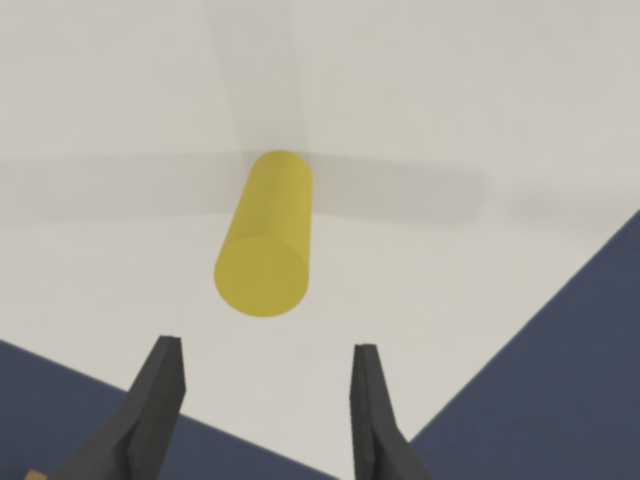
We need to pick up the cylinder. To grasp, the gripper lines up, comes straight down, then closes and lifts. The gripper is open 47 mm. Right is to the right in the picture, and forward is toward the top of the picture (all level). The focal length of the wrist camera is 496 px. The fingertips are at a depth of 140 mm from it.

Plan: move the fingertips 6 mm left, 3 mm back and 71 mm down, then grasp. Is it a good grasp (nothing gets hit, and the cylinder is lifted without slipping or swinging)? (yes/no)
yes

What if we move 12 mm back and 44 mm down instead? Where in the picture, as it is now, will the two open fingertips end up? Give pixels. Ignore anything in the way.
[217, 309] and [344, 314]

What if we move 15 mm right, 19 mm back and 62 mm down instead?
[263, 297] and [378, 302]

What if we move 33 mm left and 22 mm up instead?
[24, 425] and [219, 432]

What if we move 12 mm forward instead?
[178, 330] and [352, 337]

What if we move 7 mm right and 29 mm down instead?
[227, 305] and [368, 311]

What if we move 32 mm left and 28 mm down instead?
[109, 305] and [251, 311]

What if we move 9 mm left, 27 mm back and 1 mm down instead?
[166, 428] and [319, 433]
